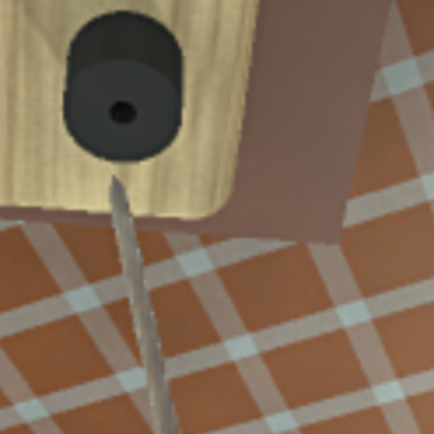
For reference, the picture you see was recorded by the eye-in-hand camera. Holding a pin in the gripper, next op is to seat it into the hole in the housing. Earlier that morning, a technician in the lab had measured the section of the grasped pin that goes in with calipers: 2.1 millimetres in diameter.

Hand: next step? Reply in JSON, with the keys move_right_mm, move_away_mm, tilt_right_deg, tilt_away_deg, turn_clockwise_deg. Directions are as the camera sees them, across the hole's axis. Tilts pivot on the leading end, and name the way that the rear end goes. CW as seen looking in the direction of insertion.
{"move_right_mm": 0.6, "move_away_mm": 0.2, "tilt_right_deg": -9, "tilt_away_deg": 3, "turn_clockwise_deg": 0}

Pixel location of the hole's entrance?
(122, 113)

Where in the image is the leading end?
(113, 176)

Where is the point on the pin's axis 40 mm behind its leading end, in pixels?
(164, 415)

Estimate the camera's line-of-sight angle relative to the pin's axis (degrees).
35°

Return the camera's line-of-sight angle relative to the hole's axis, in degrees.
34°

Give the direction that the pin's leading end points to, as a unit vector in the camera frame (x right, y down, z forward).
[-0.16, -0.72, 0.67]

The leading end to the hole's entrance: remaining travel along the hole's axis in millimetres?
12.9 mm

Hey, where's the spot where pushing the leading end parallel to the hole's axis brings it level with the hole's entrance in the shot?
(117, 111)
